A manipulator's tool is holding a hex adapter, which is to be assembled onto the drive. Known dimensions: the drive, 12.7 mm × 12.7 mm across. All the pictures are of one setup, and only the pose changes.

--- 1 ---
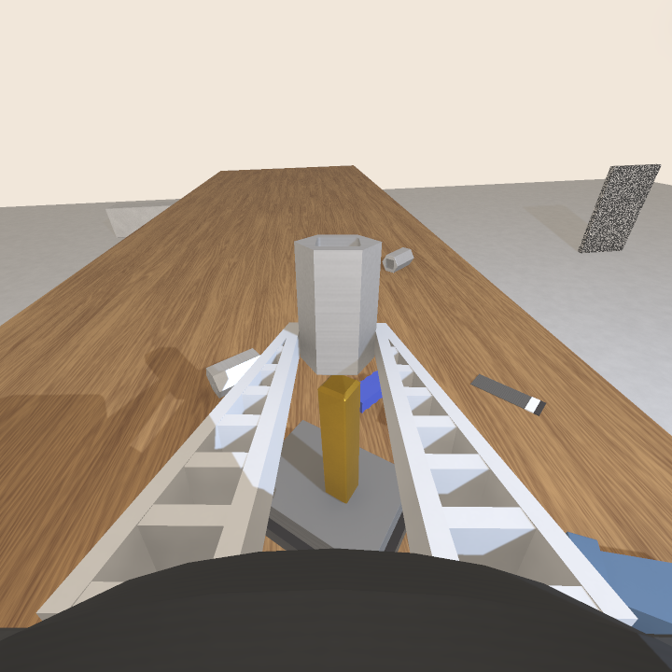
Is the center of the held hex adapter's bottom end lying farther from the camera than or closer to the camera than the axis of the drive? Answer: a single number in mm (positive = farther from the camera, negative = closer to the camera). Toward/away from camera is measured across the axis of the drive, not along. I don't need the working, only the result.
-3

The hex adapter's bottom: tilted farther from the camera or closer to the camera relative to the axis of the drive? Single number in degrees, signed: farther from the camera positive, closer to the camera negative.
-7

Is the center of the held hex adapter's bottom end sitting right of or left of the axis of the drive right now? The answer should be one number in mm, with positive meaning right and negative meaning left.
0

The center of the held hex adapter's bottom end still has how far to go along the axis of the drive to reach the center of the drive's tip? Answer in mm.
15 mm

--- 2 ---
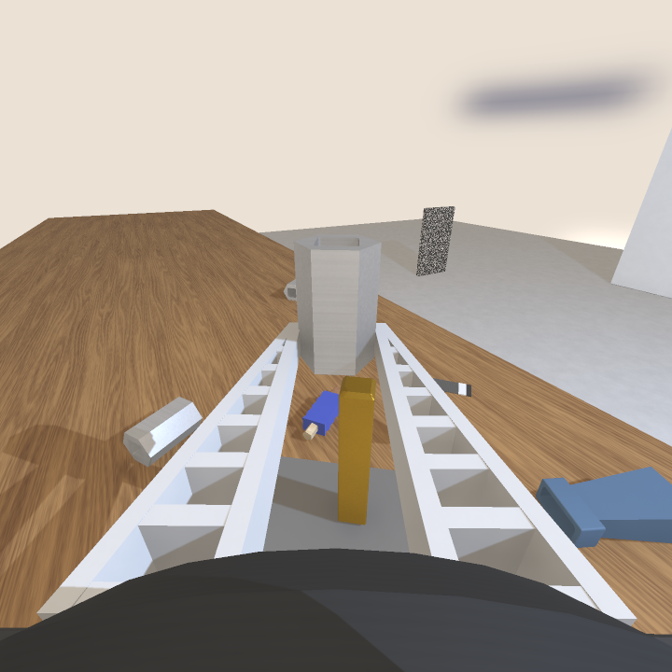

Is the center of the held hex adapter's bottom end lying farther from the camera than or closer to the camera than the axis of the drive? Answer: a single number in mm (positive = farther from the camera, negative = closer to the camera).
+2

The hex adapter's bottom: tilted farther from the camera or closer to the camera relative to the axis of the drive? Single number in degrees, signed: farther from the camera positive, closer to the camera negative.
0

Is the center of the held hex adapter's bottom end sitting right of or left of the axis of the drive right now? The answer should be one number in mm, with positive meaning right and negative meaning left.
-8

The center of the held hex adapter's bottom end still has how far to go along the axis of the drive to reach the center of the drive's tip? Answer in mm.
10 mm

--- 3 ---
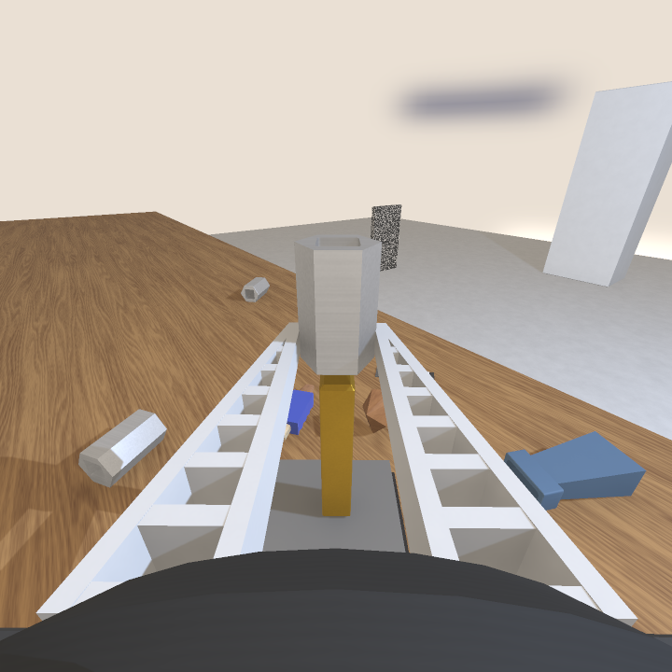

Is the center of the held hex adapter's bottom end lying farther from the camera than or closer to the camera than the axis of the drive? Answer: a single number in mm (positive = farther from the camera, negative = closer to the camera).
0

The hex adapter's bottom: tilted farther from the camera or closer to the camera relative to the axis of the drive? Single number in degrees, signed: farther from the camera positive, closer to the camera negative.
0

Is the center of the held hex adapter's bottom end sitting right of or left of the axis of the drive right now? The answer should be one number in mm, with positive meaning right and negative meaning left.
0

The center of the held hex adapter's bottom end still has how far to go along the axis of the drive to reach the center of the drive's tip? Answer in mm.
8 mm

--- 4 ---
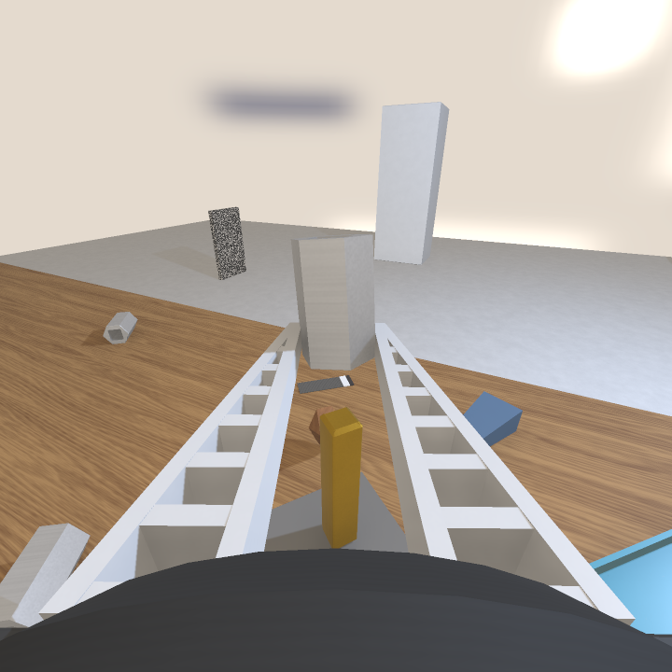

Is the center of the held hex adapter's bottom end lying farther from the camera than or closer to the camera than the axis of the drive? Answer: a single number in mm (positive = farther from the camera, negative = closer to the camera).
+3

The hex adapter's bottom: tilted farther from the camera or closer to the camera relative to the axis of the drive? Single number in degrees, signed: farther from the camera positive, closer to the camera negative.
-8

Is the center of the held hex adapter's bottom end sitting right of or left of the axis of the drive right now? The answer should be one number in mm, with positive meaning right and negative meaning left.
-1

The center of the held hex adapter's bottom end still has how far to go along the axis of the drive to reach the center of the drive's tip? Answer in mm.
25 mm

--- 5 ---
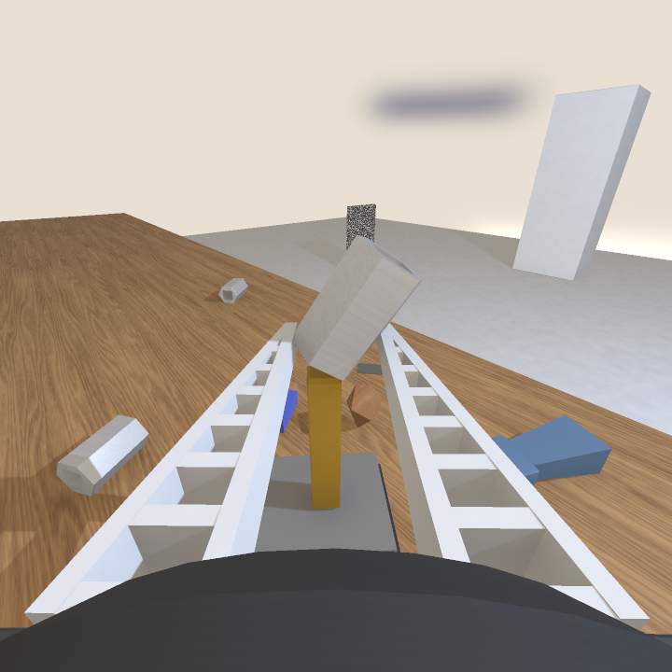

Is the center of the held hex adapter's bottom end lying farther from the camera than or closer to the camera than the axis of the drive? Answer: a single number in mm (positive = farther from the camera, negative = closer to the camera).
-4

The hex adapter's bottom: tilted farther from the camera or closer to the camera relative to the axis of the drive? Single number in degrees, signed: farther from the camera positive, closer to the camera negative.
0

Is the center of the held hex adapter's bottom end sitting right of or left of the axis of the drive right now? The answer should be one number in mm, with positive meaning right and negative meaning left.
0

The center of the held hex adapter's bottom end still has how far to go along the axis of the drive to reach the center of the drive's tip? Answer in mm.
9 mm

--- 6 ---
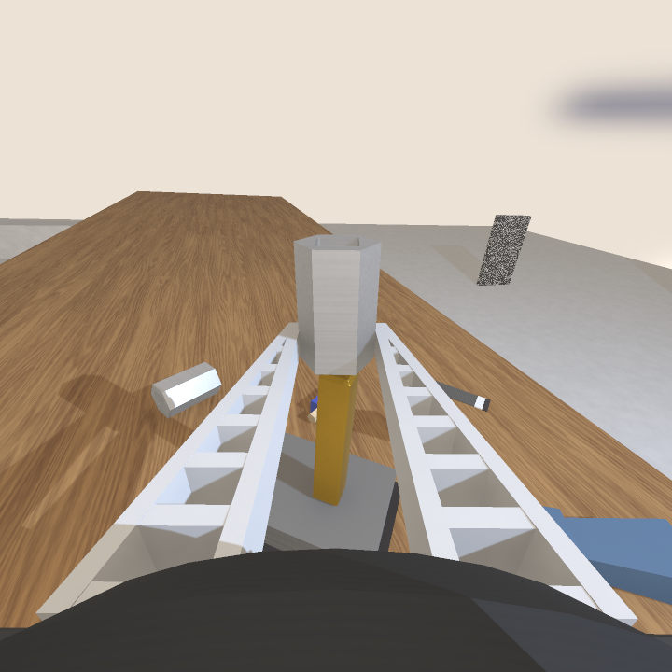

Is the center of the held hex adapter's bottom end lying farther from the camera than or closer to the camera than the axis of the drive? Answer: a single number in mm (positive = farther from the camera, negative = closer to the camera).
-6

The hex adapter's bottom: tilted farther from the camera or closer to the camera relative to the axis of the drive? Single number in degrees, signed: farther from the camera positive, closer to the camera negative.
-1

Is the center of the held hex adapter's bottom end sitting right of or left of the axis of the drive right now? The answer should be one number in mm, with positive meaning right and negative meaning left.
-2

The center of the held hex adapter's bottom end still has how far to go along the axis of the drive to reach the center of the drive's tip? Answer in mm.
9 mm

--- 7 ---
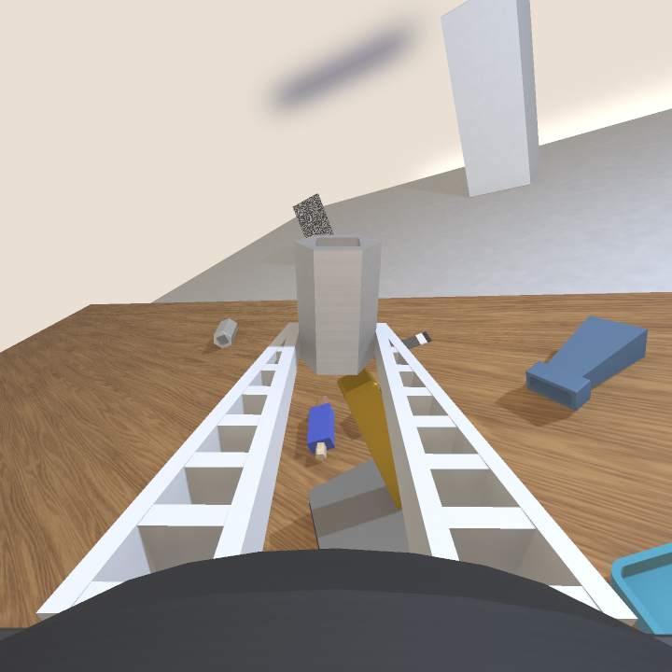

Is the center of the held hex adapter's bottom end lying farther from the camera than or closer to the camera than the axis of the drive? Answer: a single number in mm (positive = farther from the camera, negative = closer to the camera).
+2

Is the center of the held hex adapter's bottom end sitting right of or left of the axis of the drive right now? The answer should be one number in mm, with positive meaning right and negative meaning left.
-3

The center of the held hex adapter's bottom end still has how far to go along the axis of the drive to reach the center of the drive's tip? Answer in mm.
10 mm

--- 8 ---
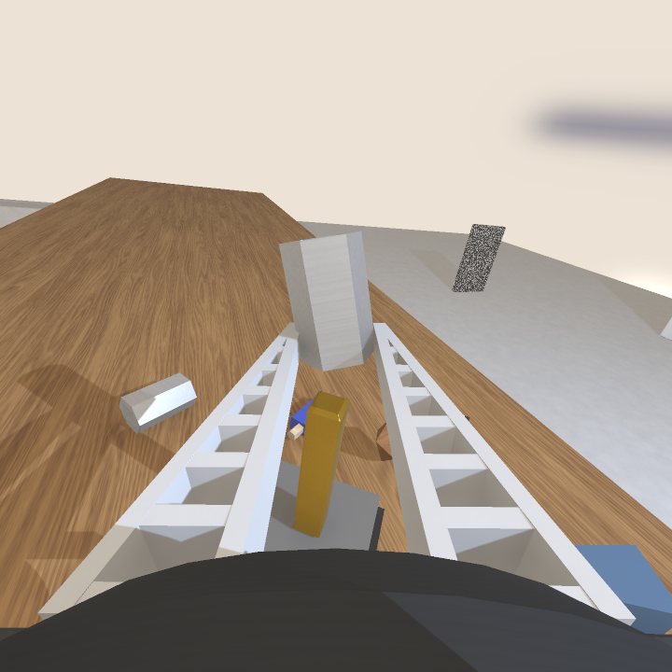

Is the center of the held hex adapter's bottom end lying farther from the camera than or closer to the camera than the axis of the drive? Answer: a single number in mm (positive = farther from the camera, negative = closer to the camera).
+4

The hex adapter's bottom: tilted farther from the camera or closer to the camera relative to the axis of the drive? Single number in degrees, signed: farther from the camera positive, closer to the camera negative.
-9

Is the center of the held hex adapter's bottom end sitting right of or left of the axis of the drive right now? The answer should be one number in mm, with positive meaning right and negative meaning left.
+1

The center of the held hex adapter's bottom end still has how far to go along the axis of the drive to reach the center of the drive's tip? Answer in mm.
18 mm
